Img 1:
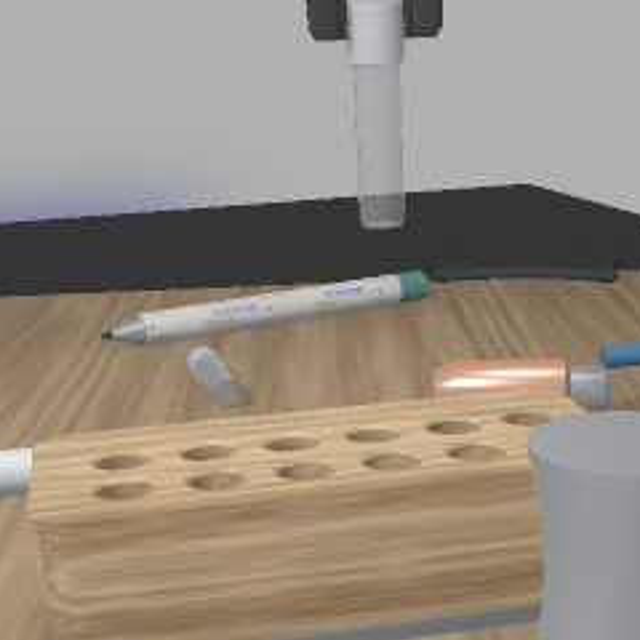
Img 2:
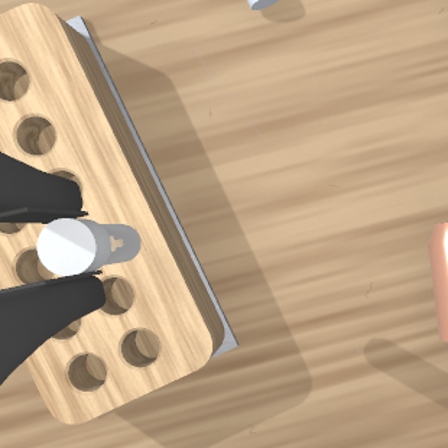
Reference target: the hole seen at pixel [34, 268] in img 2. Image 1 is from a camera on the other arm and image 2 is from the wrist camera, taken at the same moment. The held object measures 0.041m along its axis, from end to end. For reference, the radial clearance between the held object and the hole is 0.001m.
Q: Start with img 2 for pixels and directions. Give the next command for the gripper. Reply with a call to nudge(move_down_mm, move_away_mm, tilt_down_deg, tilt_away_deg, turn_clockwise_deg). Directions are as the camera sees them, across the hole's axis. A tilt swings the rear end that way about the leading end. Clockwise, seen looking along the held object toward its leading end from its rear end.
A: nudge(4.0, 36.8, 0, 0, 0)
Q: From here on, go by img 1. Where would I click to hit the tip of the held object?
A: (382, 224)
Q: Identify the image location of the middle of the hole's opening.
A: (392, 459)
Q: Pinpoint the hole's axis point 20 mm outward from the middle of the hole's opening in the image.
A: (388, 358)
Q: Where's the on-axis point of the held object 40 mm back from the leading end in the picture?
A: (374, 10)
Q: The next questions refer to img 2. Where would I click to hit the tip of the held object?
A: (123, 243)
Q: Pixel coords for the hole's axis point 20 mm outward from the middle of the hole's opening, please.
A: (6, 272)
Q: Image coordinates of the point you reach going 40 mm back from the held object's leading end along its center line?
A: (68, 247)
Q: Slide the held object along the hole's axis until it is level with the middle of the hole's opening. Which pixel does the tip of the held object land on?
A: (157, 240)
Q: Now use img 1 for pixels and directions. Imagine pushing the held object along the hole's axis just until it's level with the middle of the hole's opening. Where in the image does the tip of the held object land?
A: (388, 405)
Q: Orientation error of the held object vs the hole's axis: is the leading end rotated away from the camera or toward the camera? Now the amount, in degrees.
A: 0.0 deg
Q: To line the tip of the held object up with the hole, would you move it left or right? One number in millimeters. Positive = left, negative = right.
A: 0
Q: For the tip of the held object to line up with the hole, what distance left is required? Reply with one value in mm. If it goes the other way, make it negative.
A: 0
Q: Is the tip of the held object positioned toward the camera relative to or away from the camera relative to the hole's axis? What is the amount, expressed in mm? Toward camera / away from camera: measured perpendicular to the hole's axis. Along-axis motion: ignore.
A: away, 37 mm
